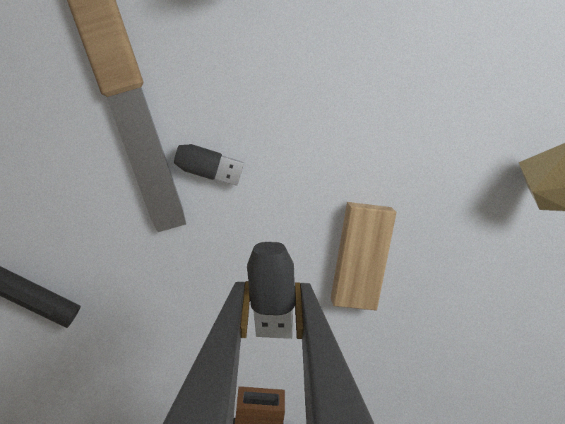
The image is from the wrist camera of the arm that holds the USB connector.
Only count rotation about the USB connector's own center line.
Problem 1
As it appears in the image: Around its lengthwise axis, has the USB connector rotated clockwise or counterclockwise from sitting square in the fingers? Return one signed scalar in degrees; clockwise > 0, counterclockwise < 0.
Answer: 7
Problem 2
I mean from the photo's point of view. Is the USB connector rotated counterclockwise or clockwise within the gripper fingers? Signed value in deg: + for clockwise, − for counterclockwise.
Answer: 7
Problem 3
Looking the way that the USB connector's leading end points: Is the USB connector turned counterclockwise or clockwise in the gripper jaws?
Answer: clockwise
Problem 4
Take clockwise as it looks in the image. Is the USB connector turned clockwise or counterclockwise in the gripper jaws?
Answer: clockwise
